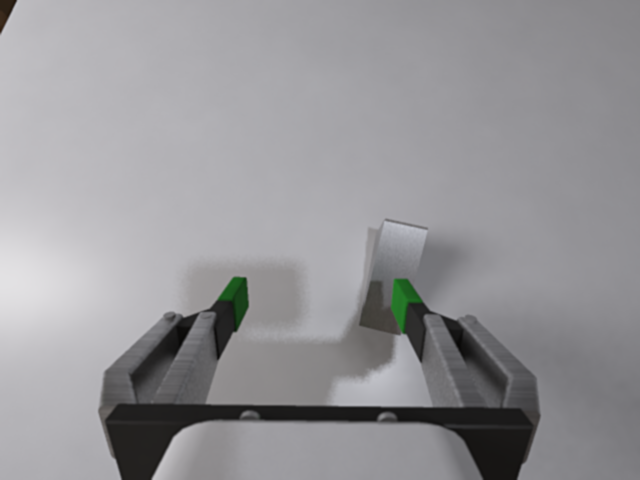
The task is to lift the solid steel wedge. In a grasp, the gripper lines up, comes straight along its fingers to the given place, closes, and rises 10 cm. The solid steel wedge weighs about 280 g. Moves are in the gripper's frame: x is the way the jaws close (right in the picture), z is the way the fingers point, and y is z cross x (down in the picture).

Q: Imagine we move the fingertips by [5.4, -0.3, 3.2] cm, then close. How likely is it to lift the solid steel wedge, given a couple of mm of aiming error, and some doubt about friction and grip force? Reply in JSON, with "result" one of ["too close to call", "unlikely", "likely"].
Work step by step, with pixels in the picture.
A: Open fingertips: [340, 265] and [461, 267]
Their height above the table: 2.2 cm
Way in: clear.
The fingers overlap it by 0.1 cm from their tips.
They meet a corner or a slope.
That's too steep for friction to hold.
Answer: {"result": "unlikely"}

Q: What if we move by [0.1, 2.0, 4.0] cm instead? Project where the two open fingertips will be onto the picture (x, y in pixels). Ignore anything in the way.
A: [264, 291] and [377, 292]

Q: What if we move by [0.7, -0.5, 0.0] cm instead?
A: [260, 284] and [405, 285]
